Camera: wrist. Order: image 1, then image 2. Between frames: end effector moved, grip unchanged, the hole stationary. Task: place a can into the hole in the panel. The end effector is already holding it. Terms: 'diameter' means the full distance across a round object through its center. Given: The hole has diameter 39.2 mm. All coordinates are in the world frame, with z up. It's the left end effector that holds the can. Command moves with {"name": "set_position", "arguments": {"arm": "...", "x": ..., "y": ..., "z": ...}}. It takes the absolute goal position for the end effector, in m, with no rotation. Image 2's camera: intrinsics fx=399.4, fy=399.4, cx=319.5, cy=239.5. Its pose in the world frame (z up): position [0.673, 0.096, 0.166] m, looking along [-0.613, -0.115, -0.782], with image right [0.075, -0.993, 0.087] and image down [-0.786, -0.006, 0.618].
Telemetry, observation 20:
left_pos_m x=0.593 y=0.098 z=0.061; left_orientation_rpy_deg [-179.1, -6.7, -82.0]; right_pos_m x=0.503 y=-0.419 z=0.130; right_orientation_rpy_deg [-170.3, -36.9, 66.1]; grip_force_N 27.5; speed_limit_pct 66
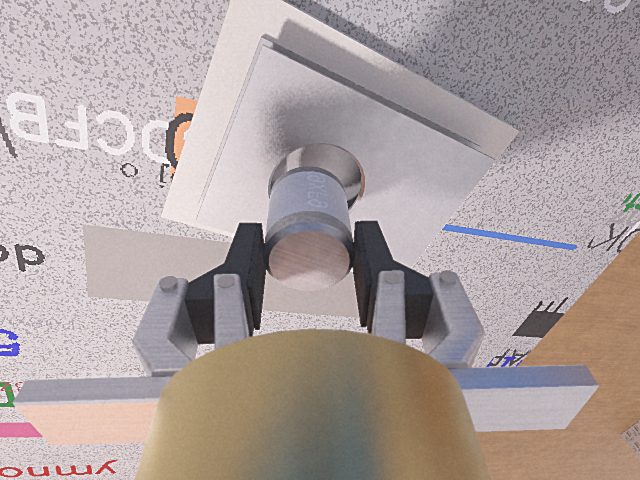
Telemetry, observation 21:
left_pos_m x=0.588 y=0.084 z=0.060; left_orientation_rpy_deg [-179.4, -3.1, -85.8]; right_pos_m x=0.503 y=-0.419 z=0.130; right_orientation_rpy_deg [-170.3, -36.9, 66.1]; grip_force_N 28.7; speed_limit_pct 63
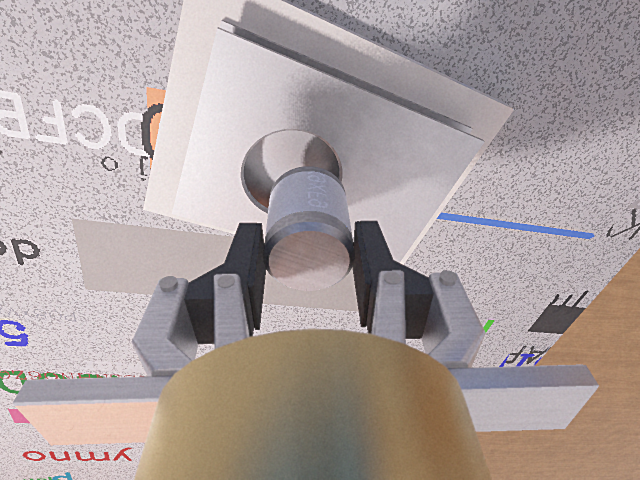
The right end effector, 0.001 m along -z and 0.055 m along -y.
{"name": "set_position", "arguments": {"arm": "right", "x": 0.503, "y": -0.474, "z": 0.129}}
